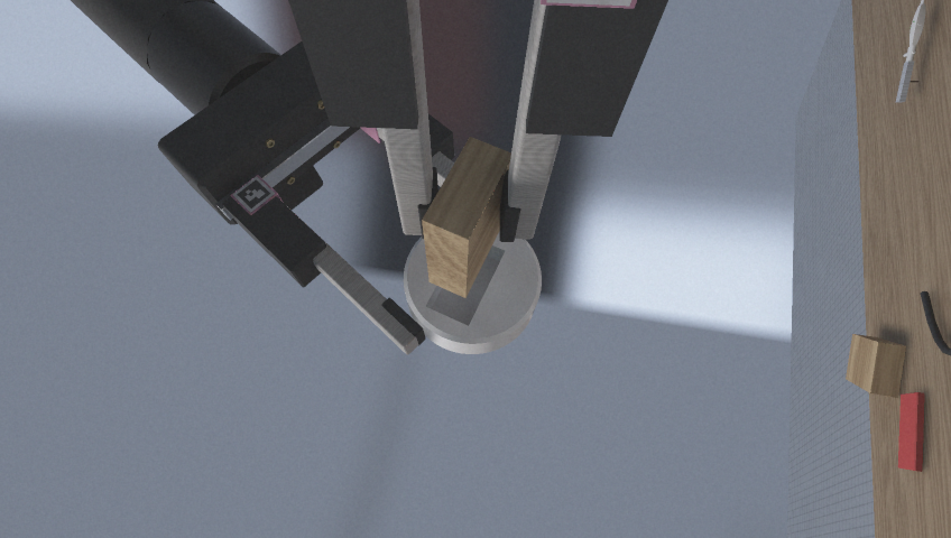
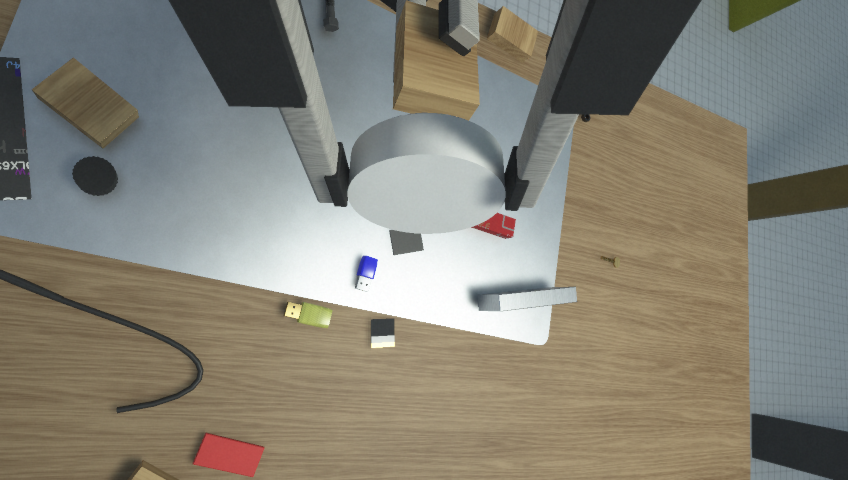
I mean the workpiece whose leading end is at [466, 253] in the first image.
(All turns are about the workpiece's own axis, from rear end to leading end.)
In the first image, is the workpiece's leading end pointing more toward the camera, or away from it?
Away

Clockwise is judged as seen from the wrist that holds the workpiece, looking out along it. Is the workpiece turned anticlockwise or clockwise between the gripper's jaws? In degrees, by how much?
23° clockwise

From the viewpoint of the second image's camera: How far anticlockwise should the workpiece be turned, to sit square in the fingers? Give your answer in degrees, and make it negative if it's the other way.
-23

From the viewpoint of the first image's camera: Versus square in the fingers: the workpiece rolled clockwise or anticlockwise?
Clockwise

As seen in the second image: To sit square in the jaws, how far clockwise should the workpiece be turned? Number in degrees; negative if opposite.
+23
